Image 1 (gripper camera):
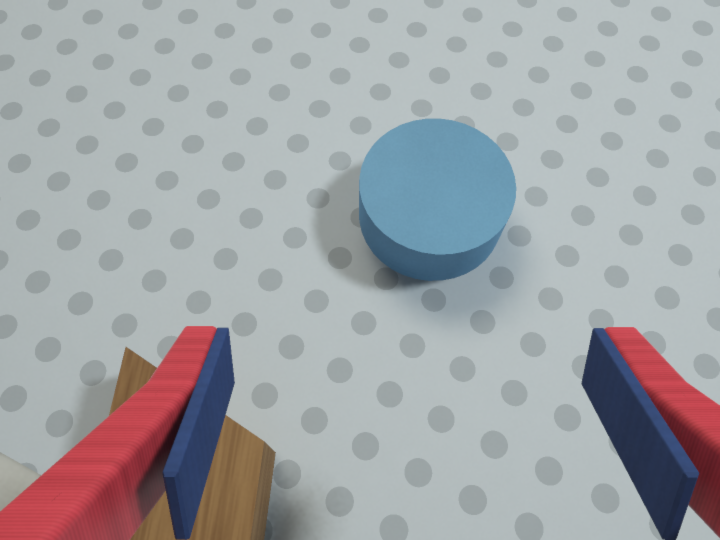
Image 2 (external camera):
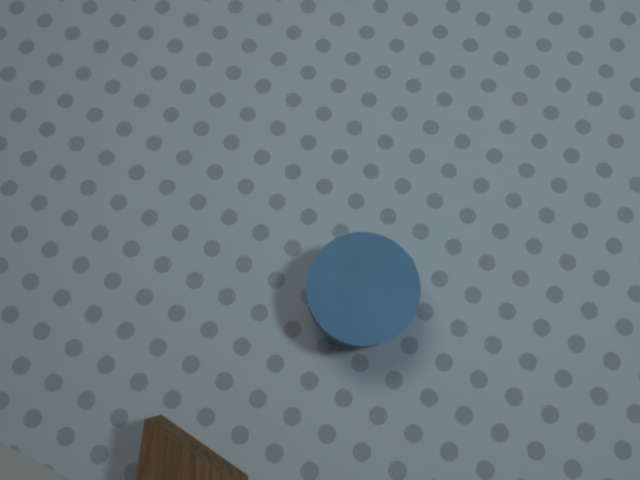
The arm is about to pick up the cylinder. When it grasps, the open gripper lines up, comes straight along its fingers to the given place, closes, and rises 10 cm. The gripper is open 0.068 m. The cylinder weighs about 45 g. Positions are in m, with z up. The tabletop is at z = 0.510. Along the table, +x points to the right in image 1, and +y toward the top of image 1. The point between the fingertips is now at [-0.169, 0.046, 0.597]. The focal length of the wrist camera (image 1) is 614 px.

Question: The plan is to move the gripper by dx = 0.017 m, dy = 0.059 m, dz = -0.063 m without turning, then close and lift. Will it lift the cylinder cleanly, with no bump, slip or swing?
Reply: No

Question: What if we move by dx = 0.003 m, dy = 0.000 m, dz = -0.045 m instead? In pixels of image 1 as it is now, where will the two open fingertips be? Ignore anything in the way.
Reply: [274, 400] and [536, 401]

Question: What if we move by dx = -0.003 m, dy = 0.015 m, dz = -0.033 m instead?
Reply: [251, 332] and [522, 333]

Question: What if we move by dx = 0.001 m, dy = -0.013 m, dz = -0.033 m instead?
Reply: [258, 448] and [548, 448]

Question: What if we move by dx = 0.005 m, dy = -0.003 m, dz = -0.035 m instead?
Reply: [280, 403] and [560, 403]
